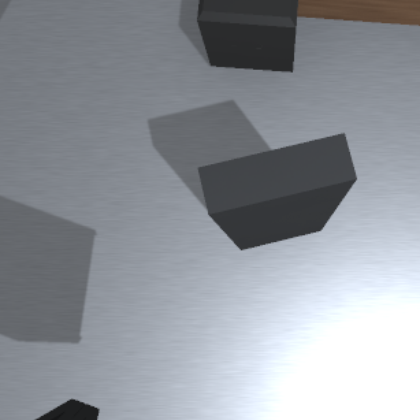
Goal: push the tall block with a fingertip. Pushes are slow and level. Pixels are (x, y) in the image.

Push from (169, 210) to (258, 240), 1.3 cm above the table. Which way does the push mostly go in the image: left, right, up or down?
right

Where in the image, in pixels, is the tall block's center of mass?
(277, 208)

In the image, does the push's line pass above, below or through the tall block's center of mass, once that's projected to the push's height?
Below it

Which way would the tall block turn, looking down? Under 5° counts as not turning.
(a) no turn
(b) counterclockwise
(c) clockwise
b
